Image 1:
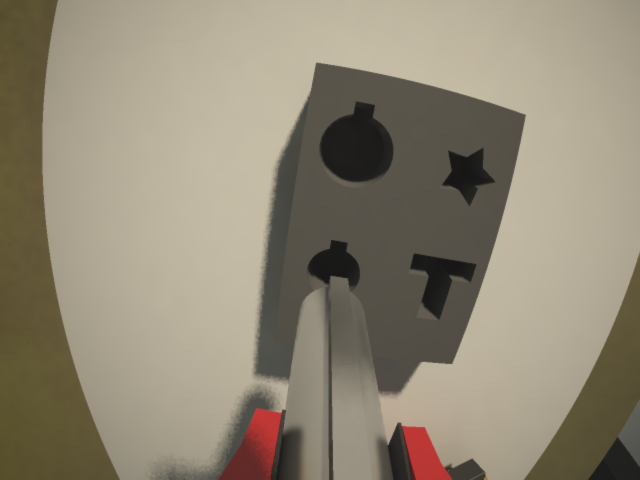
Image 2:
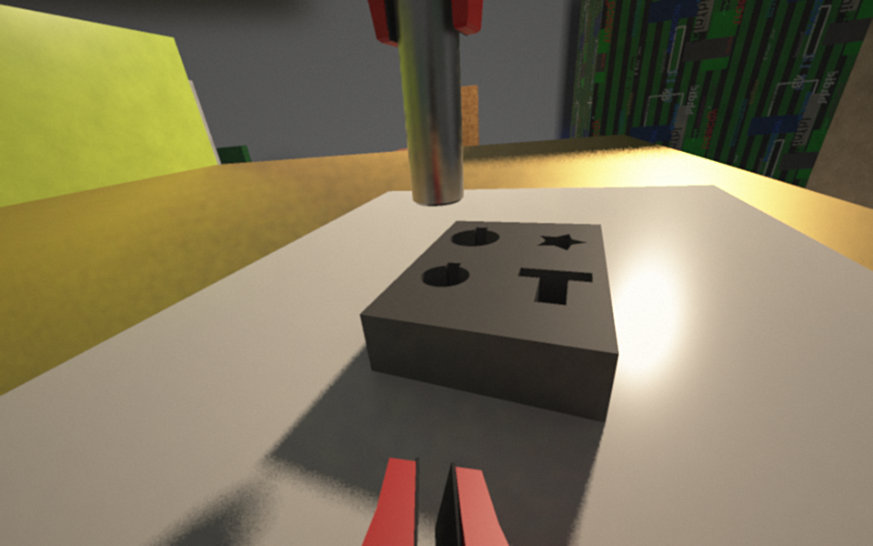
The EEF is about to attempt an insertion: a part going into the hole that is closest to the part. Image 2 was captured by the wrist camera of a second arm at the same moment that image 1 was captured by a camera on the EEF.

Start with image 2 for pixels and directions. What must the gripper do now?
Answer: It's lined up and straight, so guide it straight in.
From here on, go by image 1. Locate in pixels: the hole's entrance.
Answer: [333, 274]
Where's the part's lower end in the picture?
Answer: [331, 313]
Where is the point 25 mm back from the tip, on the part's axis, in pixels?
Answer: [332, 368]
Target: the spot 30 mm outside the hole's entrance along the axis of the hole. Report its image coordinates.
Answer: [332, 315]
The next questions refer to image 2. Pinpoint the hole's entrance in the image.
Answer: [444, 275]
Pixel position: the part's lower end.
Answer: [438, 200]
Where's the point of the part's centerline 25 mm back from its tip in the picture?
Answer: [433, 123]
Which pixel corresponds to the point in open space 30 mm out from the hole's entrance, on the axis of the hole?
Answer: [439, 199]
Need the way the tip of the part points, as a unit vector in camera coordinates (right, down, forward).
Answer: [0.08, 0.89, 0.45]
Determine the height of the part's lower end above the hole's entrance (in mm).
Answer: 29.5 mm
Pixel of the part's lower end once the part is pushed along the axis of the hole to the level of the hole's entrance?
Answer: [444, 275]
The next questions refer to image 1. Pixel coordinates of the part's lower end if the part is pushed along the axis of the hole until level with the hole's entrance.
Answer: [332, 273]
